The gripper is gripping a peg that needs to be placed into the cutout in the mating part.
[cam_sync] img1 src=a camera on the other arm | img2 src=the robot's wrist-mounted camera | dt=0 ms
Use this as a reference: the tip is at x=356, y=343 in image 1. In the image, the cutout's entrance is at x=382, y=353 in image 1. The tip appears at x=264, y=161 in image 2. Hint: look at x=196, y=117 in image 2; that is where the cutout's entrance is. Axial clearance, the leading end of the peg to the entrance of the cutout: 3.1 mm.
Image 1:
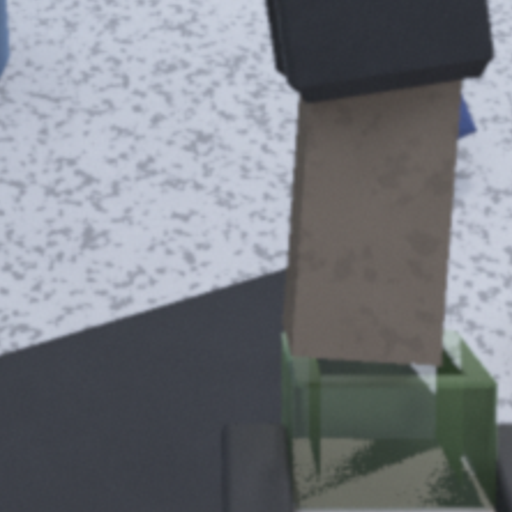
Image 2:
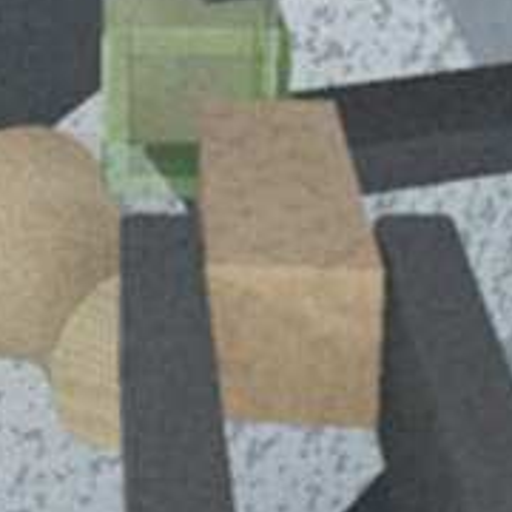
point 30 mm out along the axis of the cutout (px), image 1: x=385, y=74
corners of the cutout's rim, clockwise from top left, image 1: x=309, y=335, x=436, y=335, x=464, y=374, x=320, y=374
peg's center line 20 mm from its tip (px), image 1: x=371, y=146
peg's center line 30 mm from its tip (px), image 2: x=285, y=301
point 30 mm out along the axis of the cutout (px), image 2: x=216, y=265
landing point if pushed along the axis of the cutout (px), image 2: x=261, y=148
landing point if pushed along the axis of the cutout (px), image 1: x=356, y=374

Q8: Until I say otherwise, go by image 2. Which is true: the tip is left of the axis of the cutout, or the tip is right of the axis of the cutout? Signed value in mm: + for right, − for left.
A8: +6.4

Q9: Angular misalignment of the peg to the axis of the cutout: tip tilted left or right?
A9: right

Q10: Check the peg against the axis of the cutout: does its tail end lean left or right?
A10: left

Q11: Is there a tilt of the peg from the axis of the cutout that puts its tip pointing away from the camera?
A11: yes

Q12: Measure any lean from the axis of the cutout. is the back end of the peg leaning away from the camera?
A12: no

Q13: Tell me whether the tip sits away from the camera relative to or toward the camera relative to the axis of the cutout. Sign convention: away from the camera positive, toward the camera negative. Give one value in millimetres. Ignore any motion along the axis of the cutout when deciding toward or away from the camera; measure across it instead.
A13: +4.9
